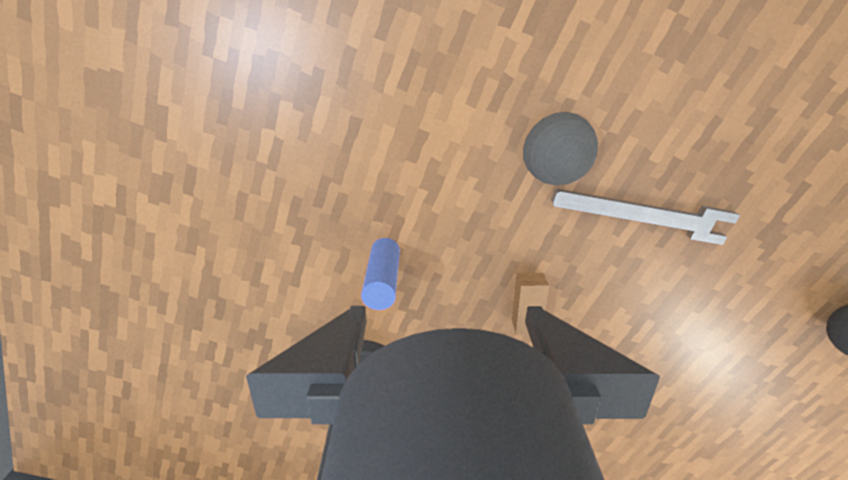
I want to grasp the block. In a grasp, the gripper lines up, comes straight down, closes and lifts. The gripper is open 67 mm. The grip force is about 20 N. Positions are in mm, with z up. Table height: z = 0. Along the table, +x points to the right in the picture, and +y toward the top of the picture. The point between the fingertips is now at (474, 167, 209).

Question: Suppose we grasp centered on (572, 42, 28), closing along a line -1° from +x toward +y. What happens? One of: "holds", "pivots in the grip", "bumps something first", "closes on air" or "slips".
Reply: closes on air
